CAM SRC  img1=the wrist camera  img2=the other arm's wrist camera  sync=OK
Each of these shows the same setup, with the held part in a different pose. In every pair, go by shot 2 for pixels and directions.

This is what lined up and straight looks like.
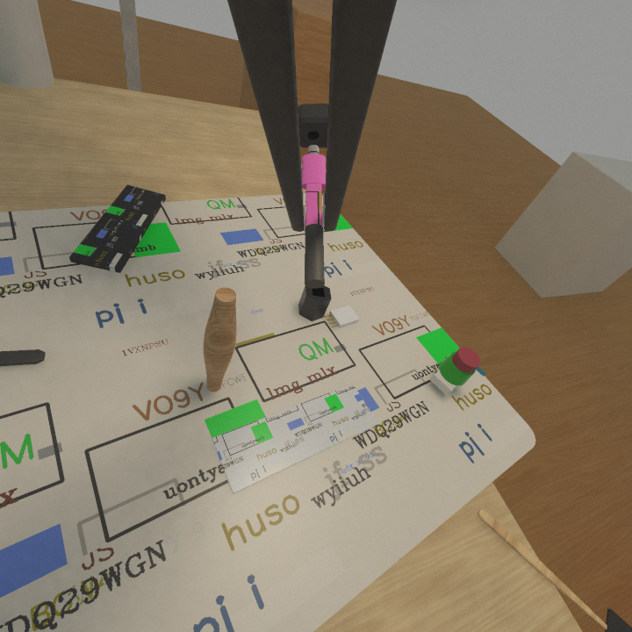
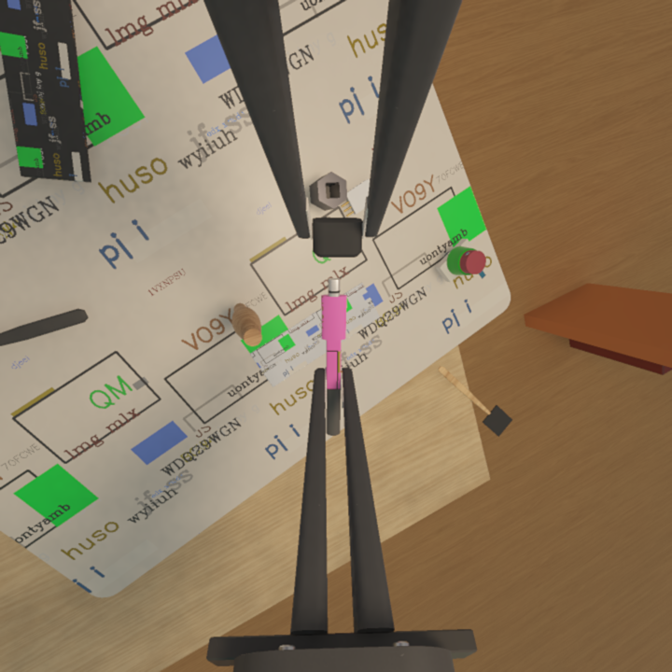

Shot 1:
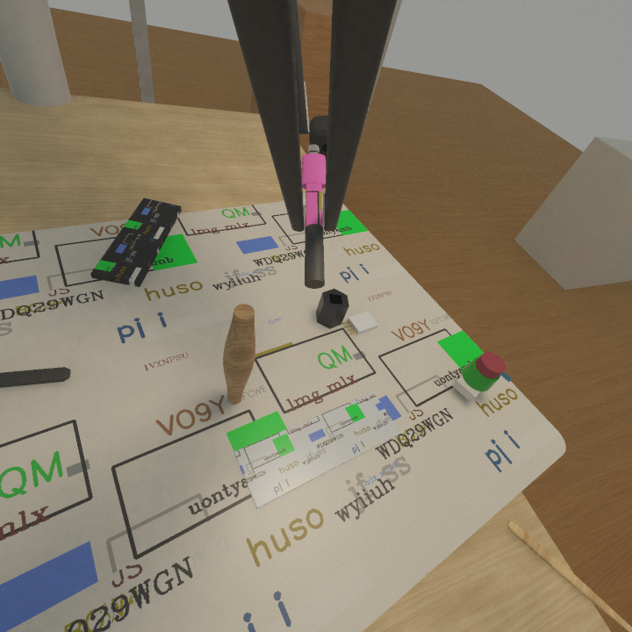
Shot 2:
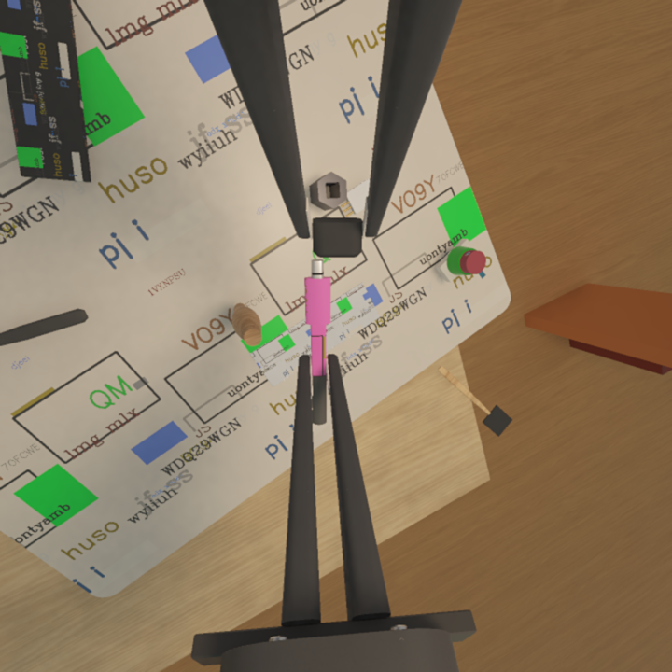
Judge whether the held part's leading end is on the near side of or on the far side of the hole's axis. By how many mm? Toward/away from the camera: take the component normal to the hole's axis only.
2.1 mm to the near side

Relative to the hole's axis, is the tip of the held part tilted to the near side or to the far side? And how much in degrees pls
0 degrees

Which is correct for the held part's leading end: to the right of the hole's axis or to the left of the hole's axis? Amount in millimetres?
8.1 mm left

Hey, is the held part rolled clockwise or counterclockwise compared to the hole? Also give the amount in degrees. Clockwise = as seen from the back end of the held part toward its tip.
3 degrees clockwise

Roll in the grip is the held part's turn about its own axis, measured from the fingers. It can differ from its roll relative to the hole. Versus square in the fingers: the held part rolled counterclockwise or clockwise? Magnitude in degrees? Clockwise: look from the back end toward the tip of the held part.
0 degrees

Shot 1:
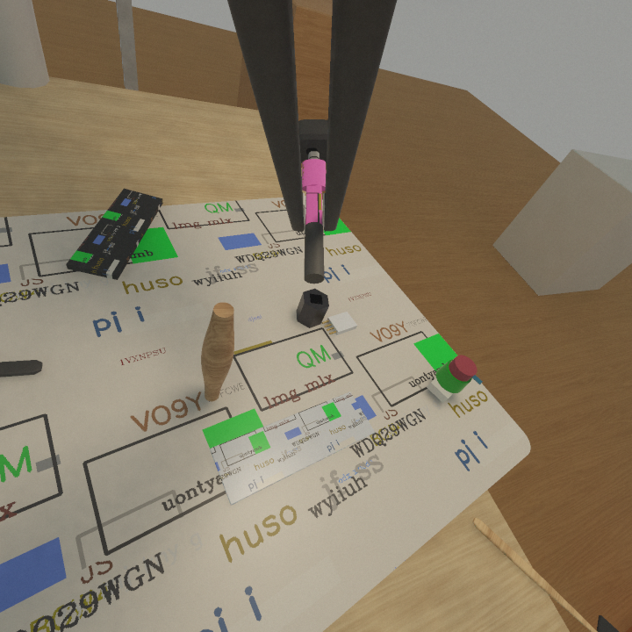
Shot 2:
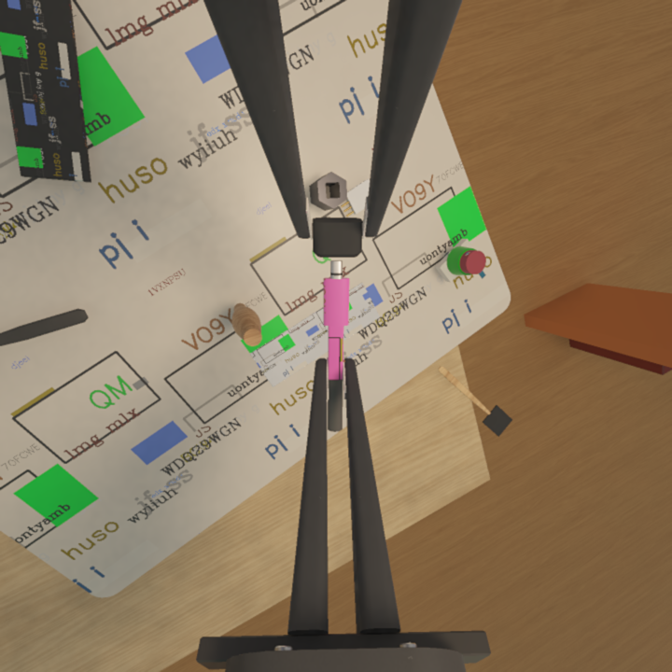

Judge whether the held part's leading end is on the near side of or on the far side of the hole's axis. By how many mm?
0.3 mm to the near side

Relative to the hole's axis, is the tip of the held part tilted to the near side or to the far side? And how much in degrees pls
5 degrees to the far side

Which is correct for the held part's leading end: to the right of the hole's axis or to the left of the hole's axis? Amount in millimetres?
1.2 mm right

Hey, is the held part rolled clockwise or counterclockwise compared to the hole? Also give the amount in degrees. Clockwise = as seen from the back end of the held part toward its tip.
1 degree counterclockwise

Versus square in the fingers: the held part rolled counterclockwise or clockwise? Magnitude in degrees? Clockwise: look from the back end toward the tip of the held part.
0 degrees

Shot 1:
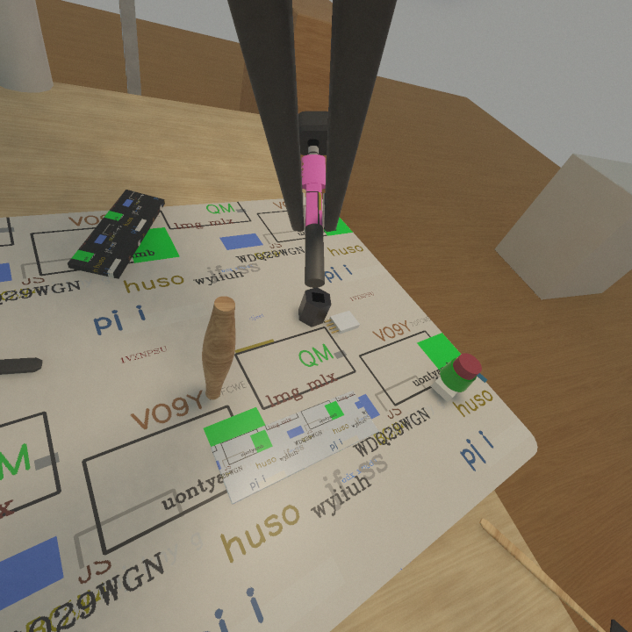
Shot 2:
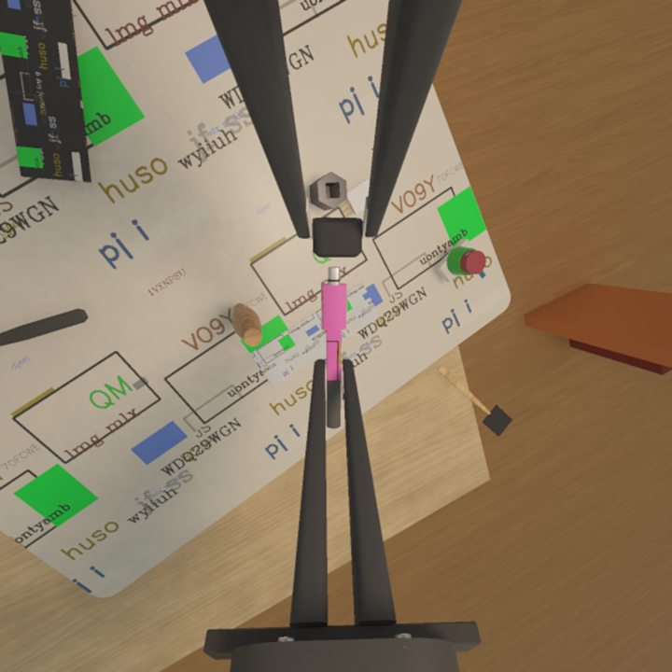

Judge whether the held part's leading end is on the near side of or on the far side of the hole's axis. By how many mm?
0.4 mm to the near side

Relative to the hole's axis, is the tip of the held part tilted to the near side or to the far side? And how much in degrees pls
0 degrees

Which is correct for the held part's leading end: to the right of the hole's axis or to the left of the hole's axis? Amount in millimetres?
0.0 mm

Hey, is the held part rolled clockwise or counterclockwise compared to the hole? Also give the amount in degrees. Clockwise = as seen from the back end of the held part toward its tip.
0 degrees

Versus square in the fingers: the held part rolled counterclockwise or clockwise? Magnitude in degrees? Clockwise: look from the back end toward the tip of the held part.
0 degrees

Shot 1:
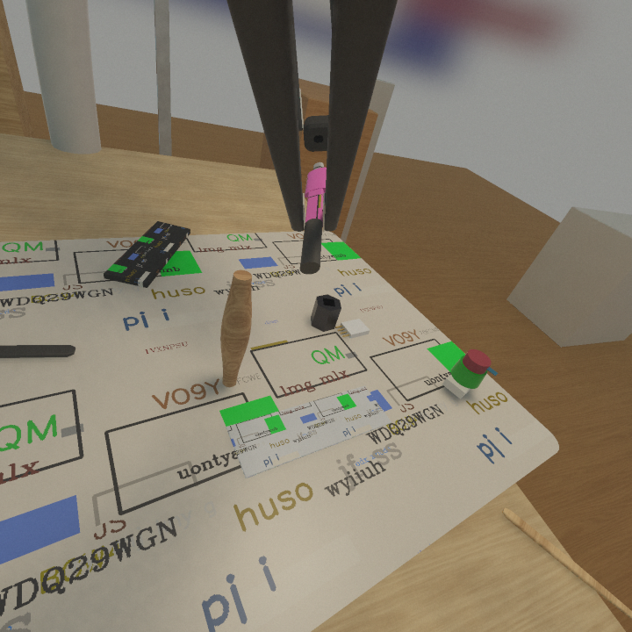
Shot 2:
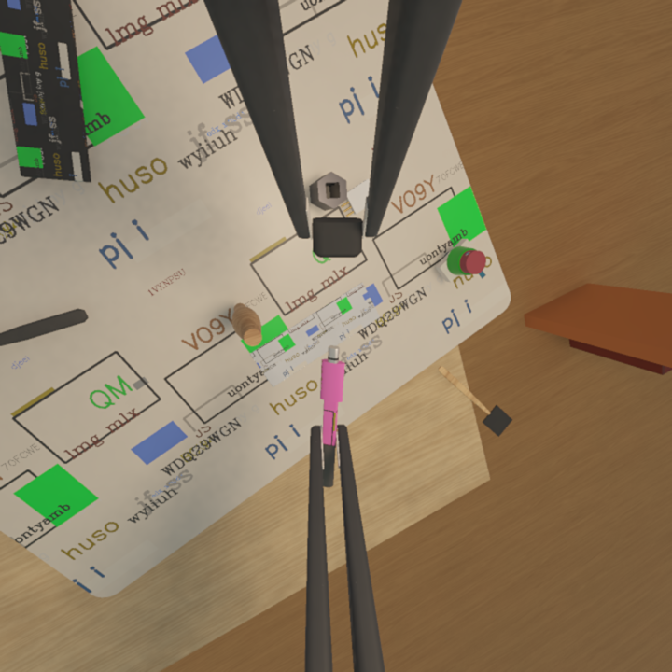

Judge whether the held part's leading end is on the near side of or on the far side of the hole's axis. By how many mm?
3.7 mm to the near side

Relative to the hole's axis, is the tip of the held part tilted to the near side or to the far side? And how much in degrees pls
1 degree to the far side

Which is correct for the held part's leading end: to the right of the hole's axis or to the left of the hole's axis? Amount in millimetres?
0.1 mm right

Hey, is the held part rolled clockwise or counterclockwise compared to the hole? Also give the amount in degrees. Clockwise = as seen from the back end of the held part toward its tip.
16 degrees counterclockwise

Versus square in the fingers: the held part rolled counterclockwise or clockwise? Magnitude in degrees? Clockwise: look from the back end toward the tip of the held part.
18 degrees counterclockwise
